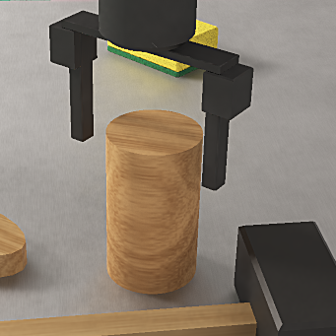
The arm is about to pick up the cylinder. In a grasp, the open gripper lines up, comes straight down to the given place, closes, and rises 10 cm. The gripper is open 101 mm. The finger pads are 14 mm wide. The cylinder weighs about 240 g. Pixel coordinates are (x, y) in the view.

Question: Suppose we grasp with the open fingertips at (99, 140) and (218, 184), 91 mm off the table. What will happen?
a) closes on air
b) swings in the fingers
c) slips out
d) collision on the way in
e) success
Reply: e
